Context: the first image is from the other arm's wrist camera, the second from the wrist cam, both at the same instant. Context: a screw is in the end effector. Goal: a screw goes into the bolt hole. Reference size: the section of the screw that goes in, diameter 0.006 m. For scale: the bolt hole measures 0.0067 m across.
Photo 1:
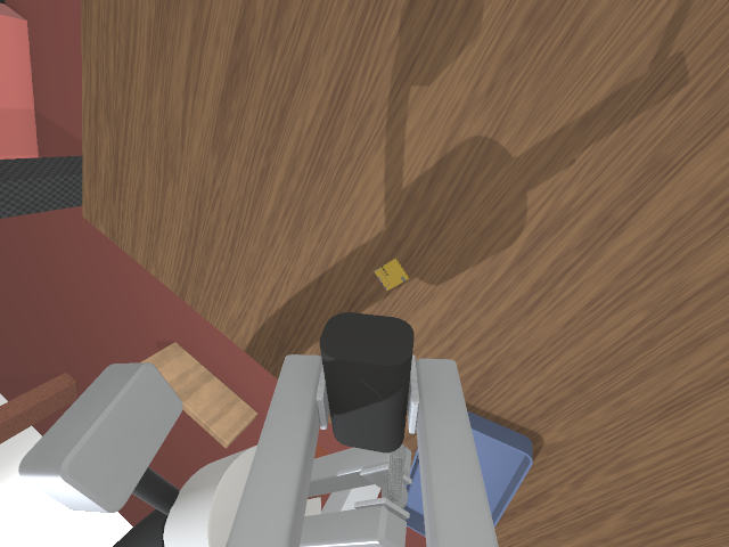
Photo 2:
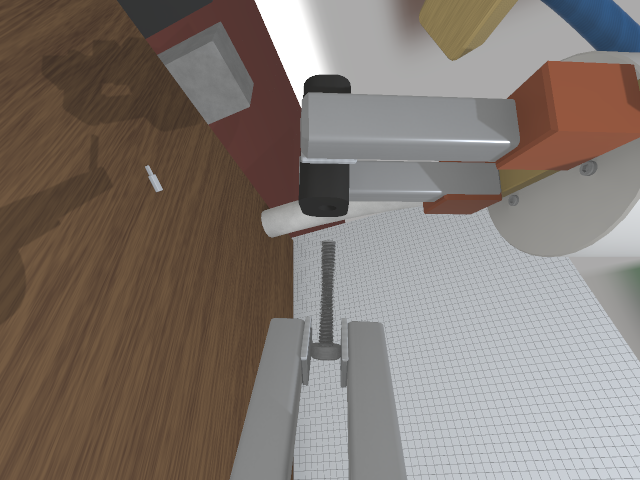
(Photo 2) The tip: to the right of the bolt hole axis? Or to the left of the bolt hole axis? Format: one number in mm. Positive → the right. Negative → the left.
0.8

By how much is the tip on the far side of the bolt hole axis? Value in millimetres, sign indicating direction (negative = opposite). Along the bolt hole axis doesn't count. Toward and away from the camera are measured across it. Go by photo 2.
11.0

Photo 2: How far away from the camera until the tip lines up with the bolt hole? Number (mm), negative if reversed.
-11.0

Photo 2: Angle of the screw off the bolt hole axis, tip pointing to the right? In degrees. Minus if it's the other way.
0
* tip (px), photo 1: (398, 449)
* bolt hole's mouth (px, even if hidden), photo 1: (367, 427)
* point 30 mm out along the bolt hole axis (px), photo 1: (369, 466)
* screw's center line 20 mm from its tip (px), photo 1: (396, 474)
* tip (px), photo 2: (328, 241)
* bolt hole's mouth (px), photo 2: (327, 208)
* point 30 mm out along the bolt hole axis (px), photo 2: (325, 290)
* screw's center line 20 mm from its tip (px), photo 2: (327, 292)
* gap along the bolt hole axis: 10.5 mm
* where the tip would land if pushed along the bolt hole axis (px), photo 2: (329, 216)
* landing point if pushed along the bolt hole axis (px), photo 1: (399, 434)
